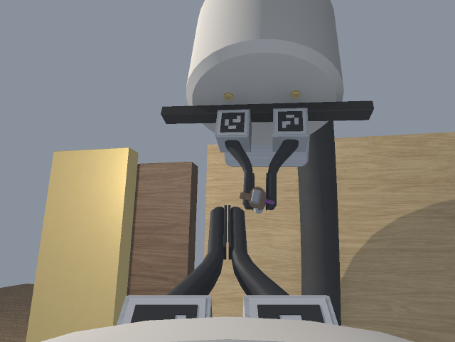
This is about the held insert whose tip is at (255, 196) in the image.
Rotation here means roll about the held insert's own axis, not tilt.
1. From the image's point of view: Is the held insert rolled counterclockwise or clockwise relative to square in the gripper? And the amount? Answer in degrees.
11° clockwise
